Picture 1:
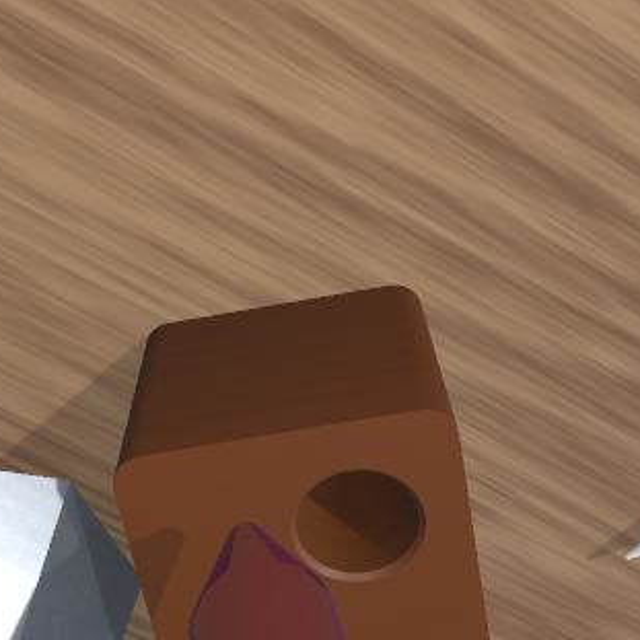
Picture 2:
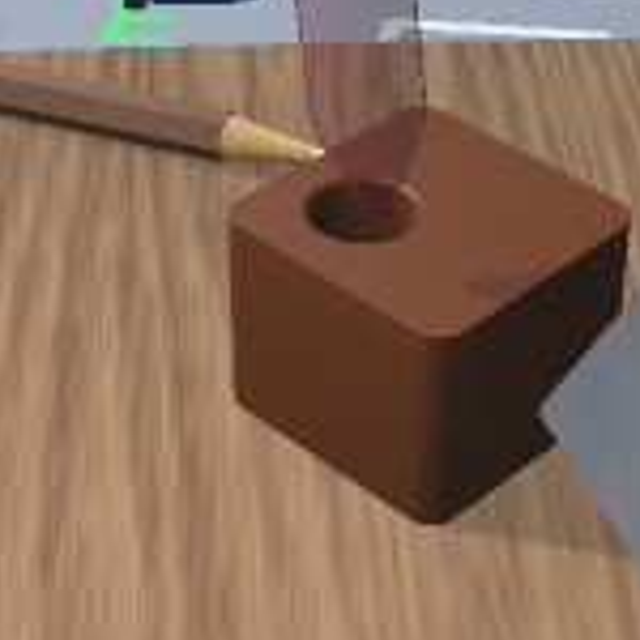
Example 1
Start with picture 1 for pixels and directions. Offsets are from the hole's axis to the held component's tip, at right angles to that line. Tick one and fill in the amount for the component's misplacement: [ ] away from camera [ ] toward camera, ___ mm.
Toward camera, 8.0 mm
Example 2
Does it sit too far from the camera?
No.
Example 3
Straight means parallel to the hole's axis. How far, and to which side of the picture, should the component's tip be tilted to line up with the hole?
9.3° to the right
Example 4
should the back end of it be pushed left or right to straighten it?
left
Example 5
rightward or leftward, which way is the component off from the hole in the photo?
leftward
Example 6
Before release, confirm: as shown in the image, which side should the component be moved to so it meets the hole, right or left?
Right
